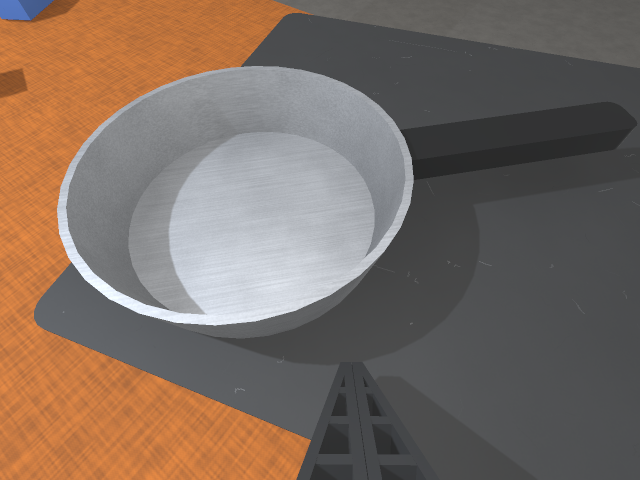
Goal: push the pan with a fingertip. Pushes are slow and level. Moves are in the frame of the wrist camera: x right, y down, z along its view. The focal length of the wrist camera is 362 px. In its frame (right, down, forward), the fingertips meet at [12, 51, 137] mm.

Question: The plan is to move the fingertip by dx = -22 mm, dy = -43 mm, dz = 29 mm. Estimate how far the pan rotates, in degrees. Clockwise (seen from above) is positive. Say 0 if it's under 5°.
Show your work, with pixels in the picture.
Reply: The push goes from [351, 373] to [297, 257].
In the picture, it goes mostly up.
The center of mass is at [267, 197].
The push's line passes through the center of mass.
Pushing up, through the center of mass, slides it with almost no turn.
Answer: 0

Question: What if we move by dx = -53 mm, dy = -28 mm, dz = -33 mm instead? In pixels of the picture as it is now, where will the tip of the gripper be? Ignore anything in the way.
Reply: [177, 317]
